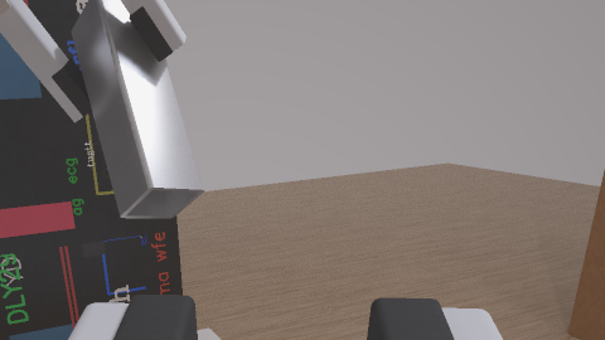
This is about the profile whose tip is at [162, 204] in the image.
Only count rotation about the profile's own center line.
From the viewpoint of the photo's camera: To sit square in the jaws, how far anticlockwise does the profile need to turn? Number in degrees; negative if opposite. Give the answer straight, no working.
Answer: -28
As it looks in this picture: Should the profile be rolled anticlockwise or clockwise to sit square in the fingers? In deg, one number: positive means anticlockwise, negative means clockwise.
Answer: -28
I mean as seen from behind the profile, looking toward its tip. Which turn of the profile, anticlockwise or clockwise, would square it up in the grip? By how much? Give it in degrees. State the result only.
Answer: 28° anticlockwise
